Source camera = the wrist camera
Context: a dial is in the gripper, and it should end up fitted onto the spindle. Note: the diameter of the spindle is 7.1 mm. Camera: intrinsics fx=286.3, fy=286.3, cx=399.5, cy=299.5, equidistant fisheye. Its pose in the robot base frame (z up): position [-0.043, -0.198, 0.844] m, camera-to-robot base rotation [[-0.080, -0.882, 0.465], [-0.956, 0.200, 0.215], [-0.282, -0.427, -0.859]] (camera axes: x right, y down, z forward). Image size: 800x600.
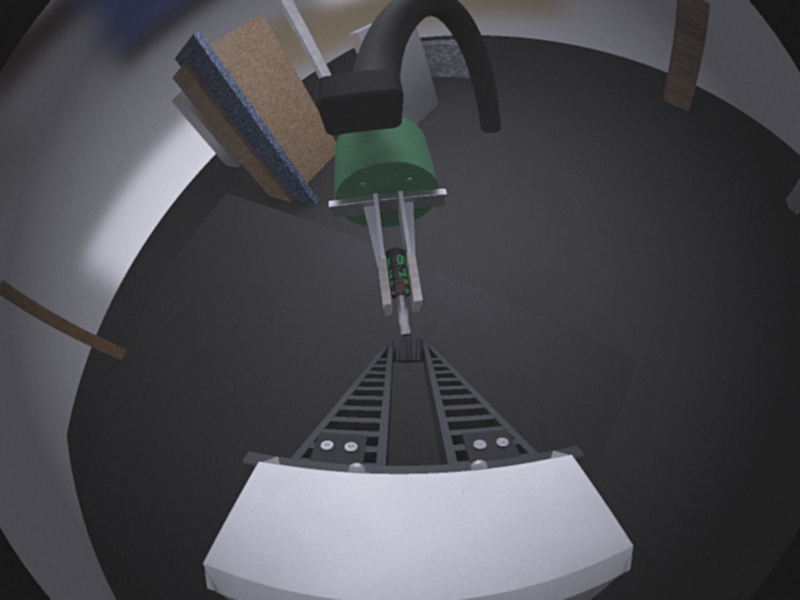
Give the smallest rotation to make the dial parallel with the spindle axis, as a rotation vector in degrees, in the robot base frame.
[-1, -2, 7]
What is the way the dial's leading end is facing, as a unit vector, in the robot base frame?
[0.98, -0.12, 0.14]
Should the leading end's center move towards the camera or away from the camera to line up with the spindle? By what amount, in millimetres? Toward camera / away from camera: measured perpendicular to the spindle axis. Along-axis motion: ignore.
Can't tell exactly from this view: somewhere between 6.0 mm towards and 9.0 mm away. I'd look again from closer, or from another side.
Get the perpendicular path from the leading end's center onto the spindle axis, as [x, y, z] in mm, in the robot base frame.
[-0.4, 0.2, 2.2]
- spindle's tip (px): x=406, y=335
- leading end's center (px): x=408, y=340
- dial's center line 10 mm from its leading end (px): x=408, y=355
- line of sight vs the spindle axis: 79 deg
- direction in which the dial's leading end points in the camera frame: [0.00, -0.95, 0.31]
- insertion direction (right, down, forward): [-0.13, -0.94, 0.31]
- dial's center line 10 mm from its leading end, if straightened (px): x=410, y=355
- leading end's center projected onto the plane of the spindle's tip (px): x=407, y=336
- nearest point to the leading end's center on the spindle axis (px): x=406, y=340
